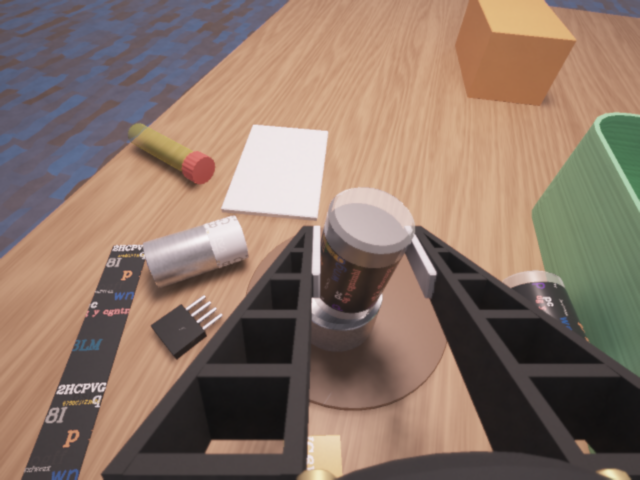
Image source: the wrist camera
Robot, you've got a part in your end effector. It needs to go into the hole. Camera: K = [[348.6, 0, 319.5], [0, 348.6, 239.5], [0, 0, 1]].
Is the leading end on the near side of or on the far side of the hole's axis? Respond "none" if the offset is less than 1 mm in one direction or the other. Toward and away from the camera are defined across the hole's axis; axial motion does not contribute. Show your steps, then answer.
Leading end at (343, 290), hole at (339, 289)
Gap along the axis ≈ 2.6 mm
Pushed straight in, it lands at (342, 292)
Its miss has a component of 2.9 px to the near side
Scale that way ≈ 1.79 px/mm
Offset = 2.9 / 1.79 = 1.6 mm
Answer: near side

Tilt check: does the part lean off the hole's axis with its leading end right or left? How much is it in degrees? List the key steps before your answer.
Leading end at (343, 290)
50 mm back along its center line: (372, 217)
If it were straight, that would be at (356, 215)
The difference has a component of 15.6 px right
At about 2.79 px/mm, that's 15.6 / 2.79 = 5.6 mm
Its rear end leans asin(5.6 / 50) = 6° that way, so its leading end points left
Answer: 6° left
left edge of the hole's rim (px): (302, 282)
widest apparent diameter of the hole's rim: 76 px
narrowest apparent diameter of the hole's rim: 64 px
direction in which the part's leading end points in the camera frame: [-0.16, 0.63, 0.76]
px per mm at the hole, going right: 2.1
